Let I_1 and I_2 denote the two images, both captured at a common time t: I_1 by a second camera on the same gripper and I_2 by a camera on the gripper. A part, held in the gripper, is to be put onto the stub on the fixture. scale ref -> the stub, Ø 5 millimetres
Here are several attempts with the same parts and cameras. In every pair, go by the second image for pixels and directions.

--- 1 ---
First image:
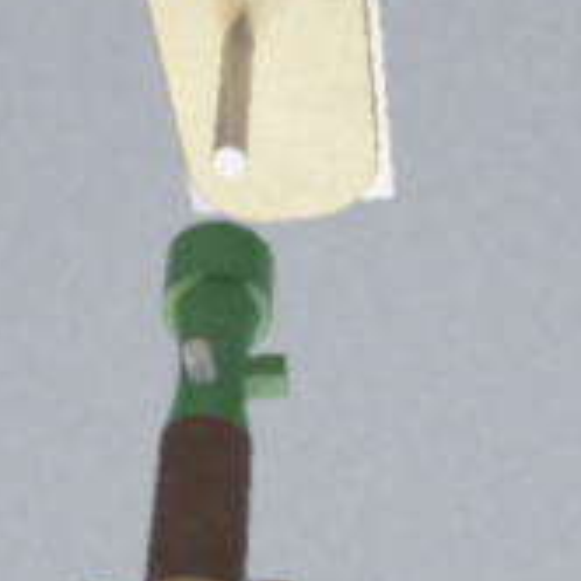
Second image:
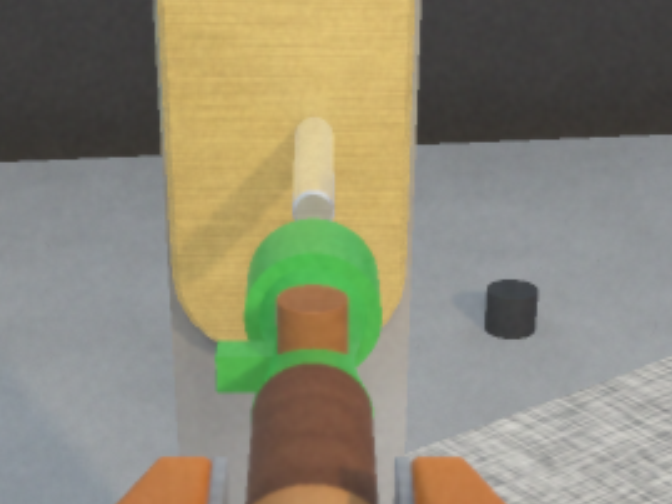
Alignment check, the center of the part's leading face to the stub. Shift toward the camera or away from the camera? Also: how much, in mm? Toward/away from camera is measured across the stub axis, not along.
0.0 mm
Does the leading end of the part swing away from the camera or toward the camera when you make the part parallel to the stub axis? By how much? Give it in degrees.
0.0°
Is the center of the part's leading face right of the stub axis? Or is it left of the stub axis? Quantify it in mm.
0.0 mm

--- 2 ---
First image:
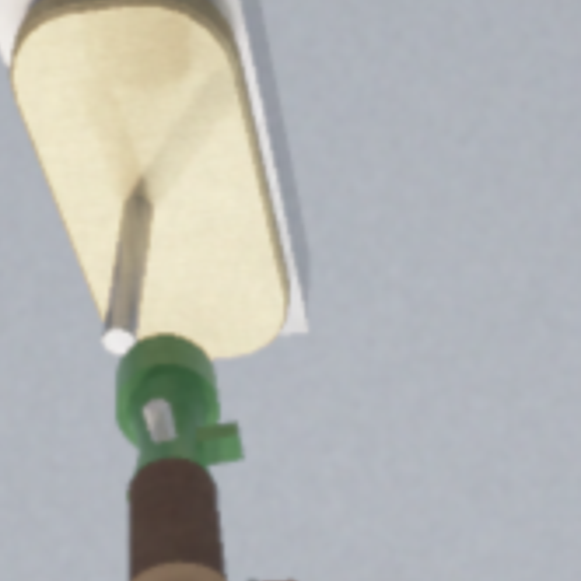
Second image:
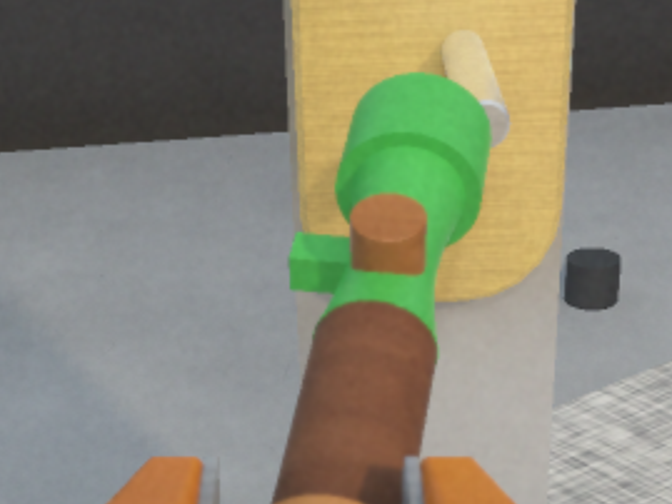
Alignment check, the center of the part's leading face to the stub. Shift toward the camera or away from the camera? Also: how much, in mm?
3.2 mm away
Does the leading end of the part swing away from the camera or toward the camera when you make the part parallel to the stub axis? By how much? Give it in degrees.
14.4° away
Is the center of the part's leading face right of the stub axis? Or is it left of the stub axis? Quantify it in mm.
6.3 mm left

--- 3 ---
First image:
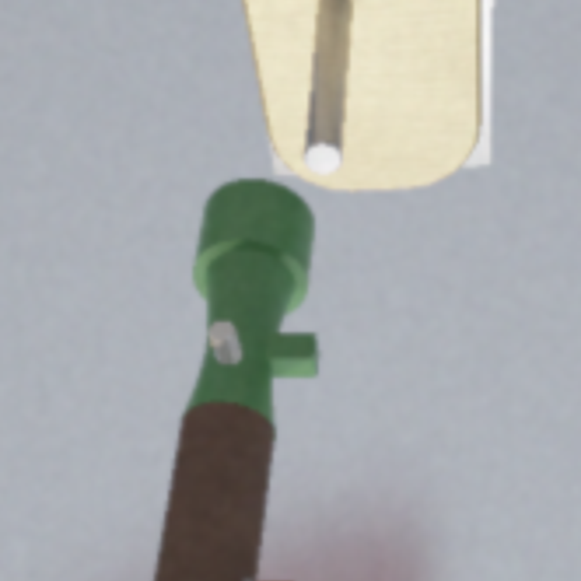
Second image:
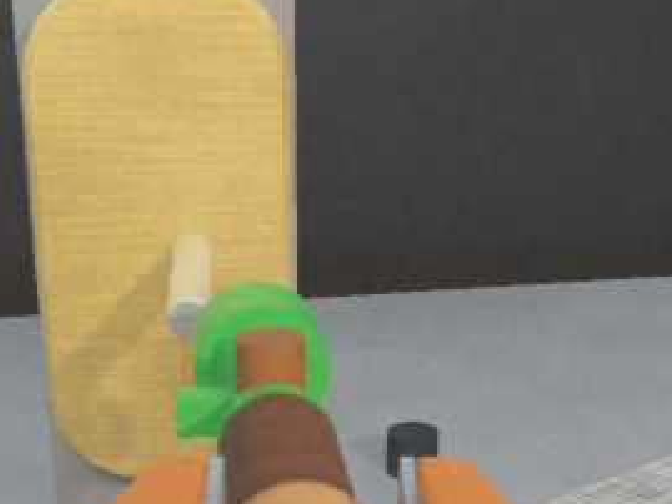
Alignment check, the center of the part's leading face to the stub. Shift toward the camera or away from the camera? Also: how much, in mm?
0.3 mm away
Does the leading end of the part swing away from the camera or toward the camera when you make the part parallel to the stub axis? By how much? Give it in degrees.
1.0° toward
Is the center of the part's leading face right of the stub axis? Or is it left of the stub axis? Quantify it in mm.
7.2 mm right
